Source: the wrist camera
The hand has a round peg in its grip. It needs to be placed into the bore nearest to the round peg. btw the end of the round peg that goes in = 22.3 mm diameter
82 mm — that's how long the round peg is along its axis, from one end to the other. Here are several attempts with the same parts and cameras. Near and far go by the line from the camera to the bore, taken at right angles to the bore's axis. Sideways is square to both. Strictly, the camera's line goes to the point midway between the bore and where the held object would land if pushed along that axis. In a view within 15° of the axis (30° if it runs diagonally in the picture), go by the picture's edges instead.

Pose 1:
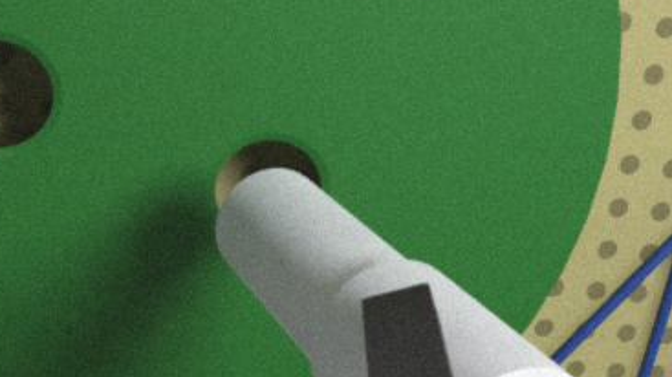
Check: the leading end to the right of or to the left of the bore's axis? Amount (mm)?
1.7 mm left
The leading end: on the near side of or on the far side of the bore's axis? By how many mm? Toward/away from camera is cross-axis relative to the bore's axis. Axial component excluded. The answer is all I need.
7.2 mm to the near side
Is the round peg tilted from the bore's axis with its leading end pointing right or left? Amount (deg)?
14° left
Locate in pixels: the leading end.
(270, 223)

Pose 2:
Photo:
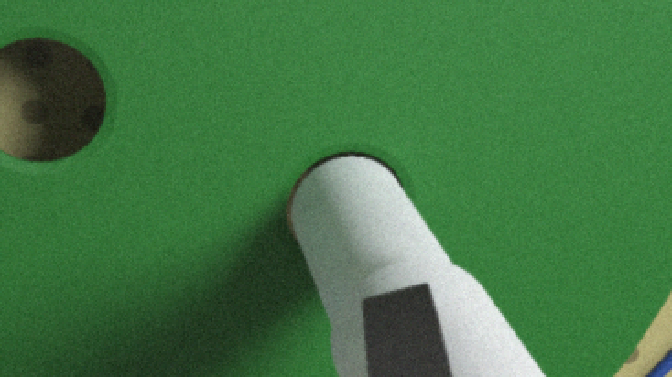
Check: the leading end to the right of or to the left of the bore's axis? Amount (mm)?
0.0 mm
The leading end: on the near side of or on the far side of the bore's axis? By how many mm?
0.0 mm
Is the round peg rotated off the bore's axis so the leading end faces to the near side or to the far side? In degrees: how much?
0°
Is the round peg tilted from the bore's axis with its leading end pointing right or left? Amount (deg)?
0°
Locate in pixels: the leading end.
(347, 209)

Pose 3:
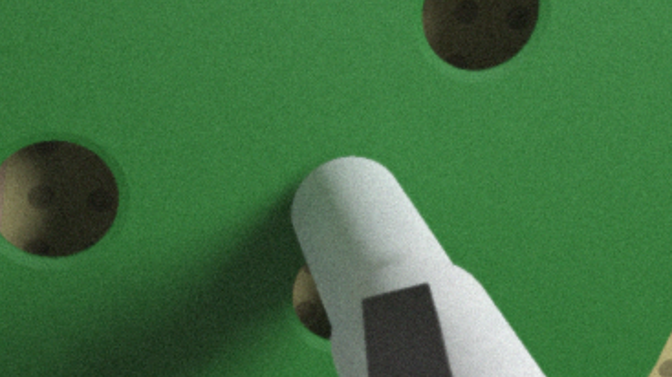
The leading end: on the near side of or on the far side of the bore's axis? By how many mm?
17.5 mm to the near side
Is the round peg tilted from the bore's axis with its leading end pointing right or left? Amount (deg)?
2° right
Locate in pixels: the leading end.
(347, 209)

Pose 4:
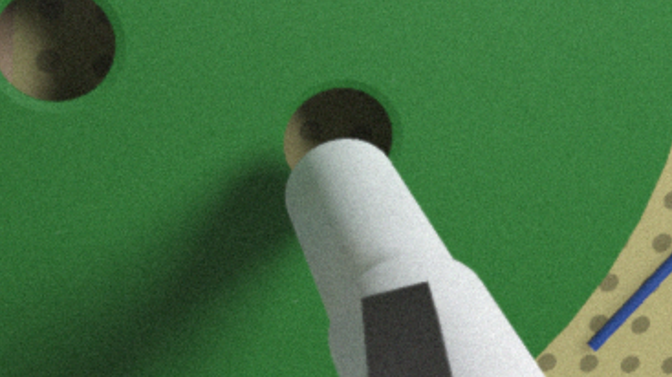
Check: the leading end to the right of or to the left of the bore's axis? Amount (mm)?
4.6 mm left
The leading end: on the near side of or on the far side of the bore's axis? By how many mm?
0.2 mm to the far side
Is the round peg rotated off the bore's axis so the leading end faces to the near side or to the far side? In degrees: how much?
2° to the near side
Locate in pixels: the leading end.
(341, 191)

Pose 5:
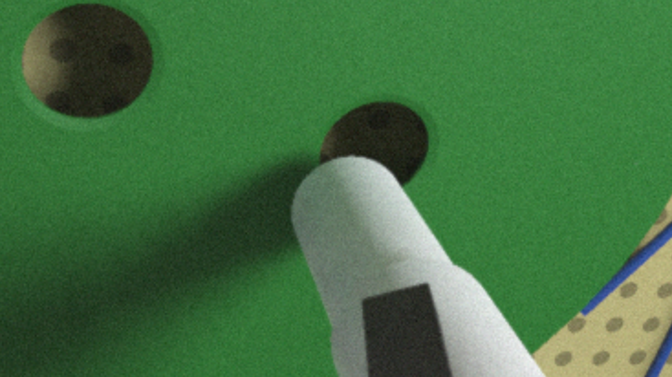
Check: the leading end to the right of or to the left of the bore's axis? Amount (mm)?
10.4 mm left
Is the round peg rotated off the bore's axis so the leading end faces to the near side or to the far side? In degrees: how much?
11° to the far side
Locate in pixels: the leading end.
(347, 209)
